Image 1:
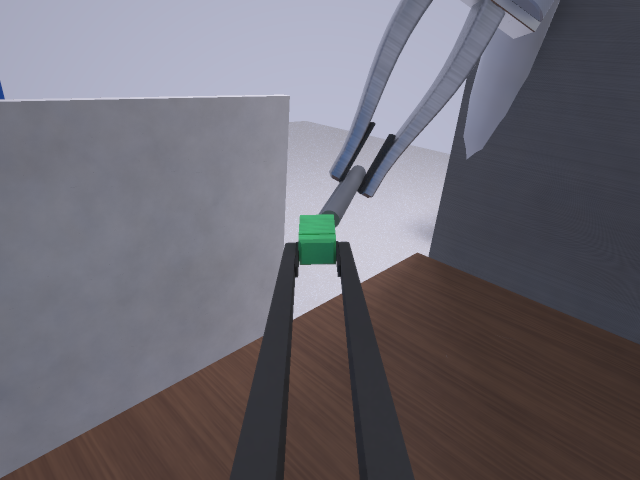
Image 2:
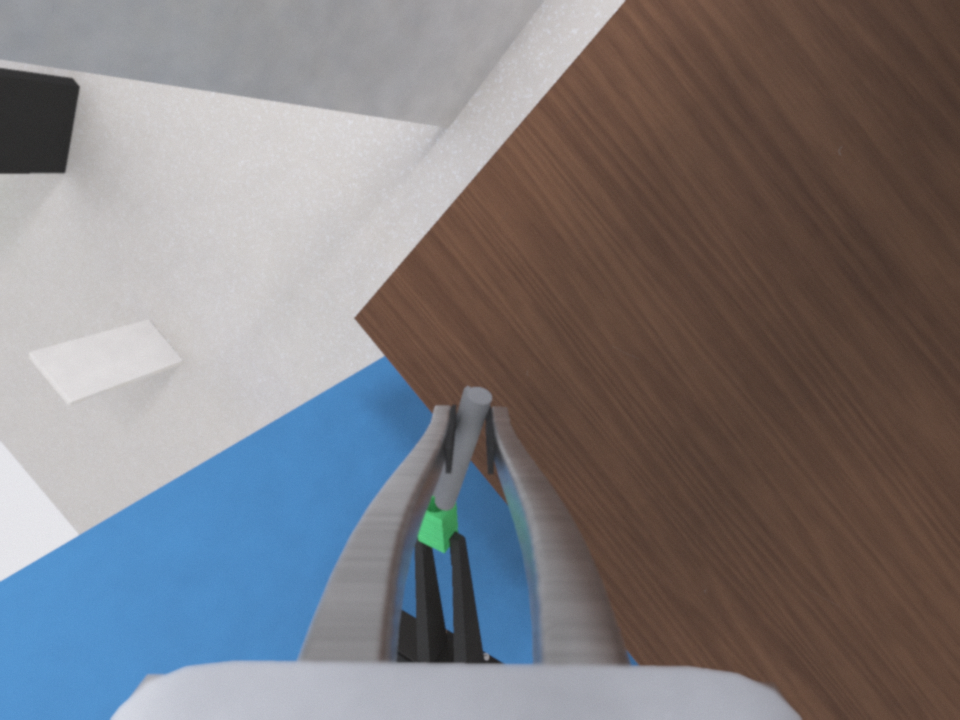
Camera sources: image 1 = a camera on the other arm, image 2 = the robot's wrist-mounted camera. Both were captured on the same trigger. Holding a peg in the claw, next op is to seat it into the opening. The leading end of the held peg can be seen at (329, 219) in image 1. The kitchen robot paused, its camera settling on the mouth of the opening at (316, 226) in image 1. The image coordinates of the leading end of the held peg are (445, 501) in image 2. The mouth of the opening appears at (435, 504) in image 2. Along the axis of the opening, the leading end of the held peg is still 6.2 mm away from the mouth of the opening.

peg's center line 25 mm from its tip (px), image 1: (341, 199)
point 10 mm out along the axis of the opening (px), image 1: (316, 217)
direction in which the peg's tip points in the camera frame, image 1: [-0.28, 0.48, -0.83]
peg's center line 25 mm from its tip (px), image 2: (455, 468)
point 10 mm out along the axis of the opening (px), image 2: (434, 489)
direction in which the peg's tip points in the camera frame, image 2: [-0.24, 0.78, 0.58]
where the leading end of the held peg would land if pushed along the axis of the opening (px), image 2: (445, 510)
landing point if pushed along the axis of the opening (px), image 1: (330, 225)
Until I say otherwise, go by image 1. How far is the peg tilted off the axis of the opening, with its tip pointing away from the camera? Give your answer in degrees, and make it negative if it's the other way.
-0.9
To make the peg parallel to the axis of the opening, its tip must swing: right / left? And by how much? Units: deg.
17.3° right
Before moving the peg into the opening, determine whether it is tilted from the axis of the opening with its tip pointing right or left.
left
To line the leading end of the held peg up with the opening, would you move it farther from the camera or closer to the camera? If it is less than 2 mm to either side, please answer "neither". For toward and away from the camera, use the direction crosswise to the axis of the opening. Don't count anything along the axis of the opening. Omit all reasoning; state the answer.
neither
